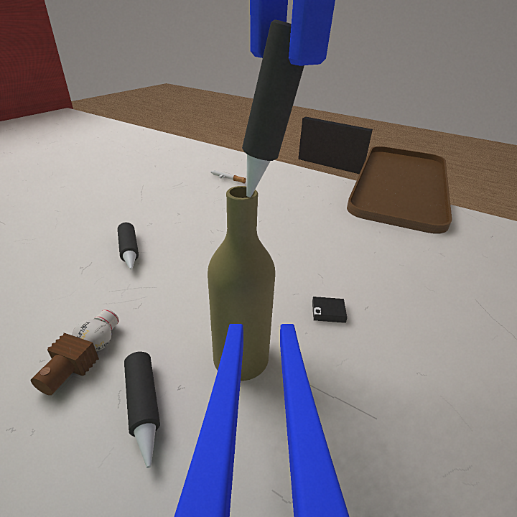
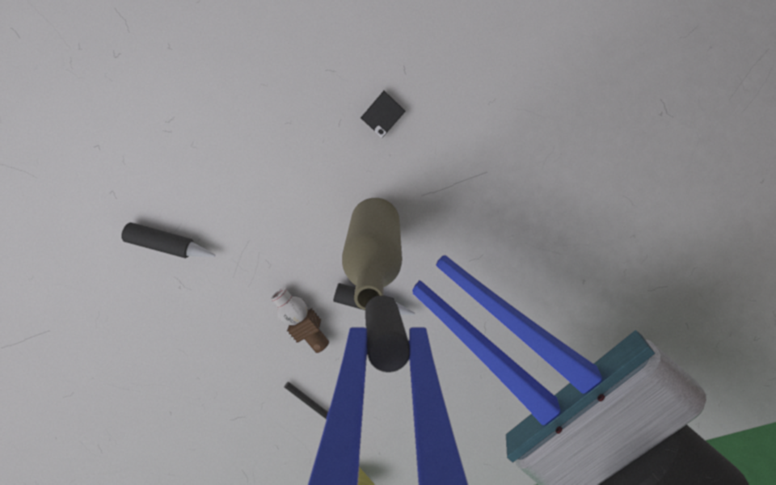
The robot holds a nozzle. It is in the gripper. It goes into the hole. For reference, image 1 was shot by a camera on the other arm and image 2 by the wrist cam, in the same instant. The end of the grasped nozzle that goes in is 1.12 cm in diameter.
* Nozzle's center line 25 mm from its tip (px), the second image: (382, 315)
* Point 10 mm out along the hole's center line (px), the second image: (368, 308)
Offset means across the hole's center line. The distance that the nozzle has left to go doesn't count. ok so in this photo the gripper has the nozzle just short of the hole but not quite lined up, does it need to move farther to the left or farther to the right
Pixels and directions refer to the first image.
farther to the left
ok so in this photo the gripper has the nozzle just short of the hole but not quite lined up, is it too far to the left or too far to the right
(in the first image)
too far to the right
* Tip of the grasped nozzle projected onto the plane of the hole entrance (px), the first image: (248, 196)
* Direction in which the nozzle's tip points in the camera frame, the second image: [-0.07, -0.16, 0.98]
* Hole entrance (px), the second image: (368, 298)
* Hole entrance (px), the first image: (242, 192)
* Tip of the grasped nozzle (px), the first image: (248, 195)
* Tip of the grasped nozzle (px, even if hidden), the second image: (379, 299)
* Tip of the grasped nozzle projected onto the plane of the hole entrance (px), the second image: (379, 298)
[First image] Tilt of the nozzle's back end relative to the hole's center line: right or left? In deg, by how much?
12.7 degrees right
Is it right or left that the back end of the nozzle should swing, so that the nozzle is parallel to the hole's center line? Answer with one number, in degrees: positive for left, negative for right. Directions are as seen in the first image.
+12.7
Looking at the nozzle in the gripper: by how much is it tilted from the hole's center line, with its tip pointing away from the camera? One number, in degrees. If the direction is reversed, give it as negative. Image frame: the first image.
-4.4
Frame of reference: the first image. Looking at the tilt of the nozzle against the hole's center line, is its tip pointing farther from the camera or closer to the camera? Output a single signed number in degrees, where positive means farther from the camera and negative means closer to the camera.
-4.4
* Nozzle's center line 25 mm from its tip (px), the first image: (262, 141)
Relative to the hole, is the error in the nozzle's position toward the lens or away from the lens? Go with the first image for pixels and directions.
Toward the lens
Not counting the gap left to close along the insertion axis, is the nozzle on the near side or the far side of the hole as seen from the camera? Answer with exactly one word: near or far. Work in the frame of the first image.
near
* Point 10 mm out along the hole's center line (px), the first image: (242, 172)
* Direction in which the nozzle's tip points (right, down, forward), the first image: [-0.26, 0.83, 0.50]
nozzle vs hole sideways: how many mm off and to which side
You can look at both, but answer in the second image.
5.5 mm, right
